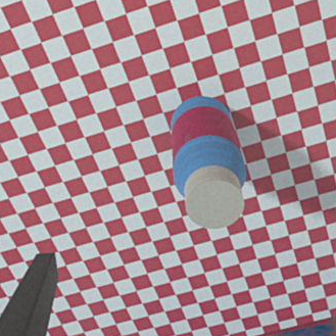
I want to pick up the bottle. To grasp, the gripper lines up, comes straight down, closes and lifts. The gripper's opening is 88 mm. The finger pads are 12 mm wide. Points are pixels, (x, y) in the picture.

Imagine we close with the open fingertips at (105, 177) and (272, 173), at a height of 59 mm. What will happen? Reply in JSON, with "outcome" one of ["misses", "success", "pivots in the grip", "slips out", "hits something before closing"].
{"outcome": "success"}
